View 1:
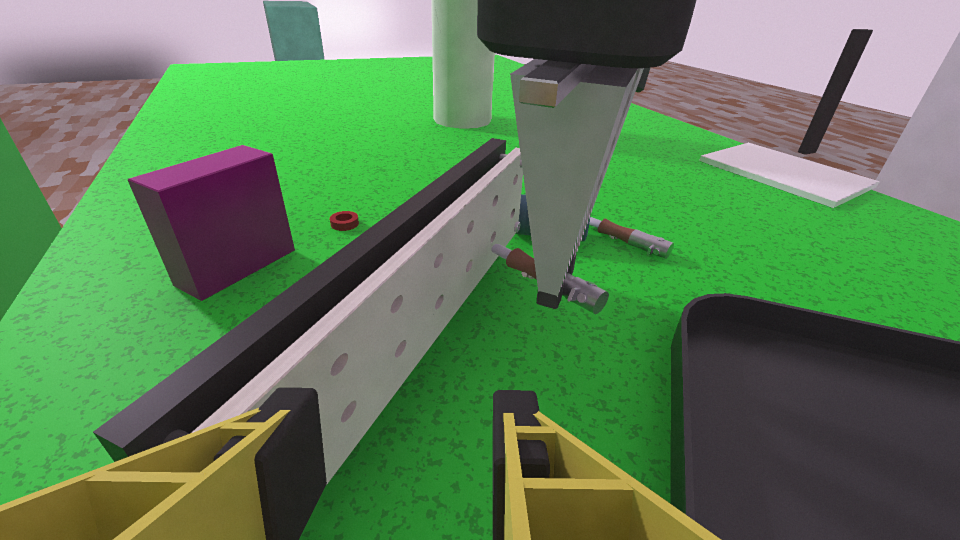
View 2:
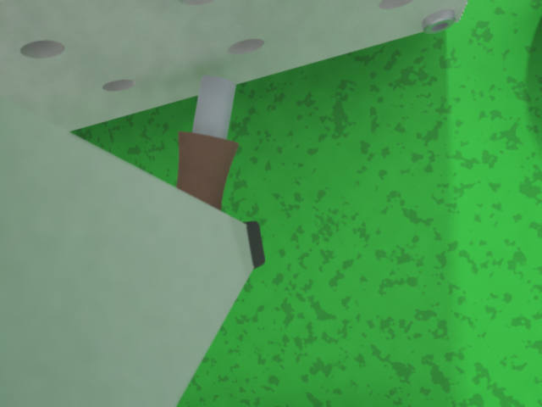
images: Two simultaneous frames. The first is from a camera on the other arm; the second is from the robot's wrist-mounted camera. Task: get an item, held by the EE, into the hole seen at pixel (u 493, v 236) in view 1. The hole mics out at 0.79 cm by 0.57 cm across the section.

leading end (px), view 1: [495, 248]
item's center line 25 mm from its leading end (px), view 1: [533, 267]
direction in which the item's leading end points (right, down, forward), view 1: [-0.72, -0.41, 0.56]
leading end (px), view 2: [219, 80]
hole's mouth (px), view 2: [245, 46]
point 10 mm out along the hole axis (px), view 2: [254, 93]
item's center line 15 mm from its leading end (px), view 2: [207, 148]
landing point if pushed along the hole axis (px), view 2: [215, 59]
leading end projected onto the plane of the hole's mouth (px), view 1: [487, 246]

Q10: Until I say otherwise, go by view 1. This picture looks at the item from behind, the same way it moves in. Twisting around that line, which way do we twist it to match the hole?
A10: Counterclockwise.

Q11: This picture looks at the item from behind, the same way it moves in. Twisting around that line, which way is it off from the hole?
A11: Clockwise.

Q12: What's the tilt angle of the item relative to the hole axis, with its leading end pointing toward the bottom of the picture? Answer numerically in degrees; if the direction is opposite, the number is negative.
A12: -11.0

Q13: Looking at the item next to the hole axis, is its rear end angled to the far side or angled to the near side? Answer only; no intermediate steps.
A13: near side

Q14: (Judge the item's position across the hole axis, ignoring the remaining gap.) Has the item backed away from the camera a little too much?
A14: No

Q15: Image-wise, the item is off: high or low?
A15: Low

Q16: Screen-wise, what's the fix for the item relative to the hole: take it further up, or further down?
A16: Take it further up on the screen.

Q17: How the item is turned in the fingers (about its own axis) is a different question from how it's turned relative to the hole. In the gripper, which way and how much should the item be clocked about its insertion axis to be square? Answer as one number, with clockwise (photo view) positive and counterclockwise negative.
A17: -26.4°

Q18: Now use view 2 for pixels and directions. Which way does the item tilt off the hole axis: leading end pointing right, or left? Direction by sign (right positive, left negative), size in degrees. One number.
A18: 20.1

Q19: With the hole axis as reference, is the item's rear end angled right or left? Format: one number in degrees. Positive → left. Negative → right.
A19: 20.1
